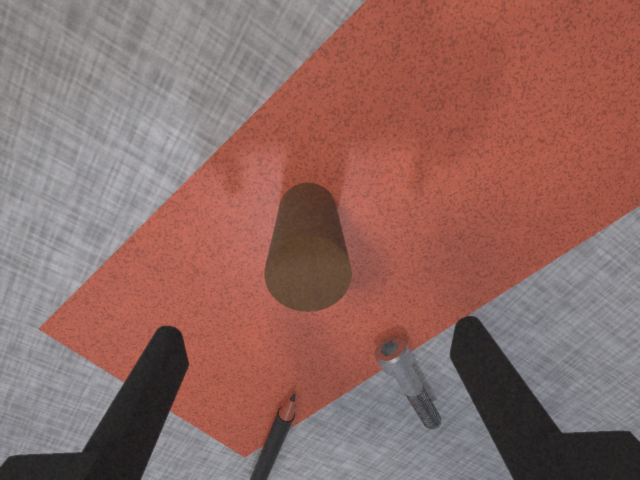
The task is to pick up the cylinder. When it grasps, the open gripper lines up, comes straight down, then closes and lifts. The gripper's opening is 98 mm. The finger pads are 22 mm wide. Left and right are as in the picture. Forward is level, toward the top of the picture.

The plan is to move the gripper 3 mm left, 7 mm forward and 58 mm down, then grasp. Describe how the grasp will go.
It's held firmly, and lifts cleanly.

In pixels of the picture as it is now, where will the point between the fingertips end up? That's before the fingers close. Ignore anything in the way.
(310, 254)

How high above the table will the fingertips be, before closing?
43 mm
